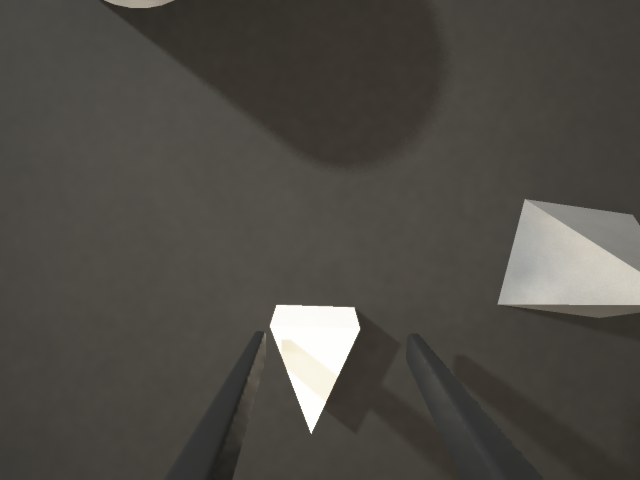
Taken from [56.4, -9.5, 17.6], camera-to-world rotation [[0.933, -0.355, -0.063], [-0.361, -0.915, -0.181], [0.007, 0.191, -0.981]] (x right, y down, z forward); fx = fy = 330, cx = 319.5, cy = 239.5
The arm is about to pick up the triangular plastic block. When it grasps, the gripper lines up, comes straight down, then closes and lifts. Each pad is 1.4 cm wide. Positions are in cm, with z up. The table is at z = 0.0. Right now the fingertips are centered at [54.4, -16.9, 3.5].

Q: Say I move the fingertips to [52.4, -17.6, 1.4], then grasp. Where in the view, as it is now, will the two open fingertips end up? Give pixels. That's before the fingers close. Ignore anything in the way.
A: [241, 347] and [364, 349]

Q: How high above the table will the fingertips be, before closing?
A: 1.4 cm

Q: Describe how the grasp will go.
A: It's held firmly, and lifts cleanly.
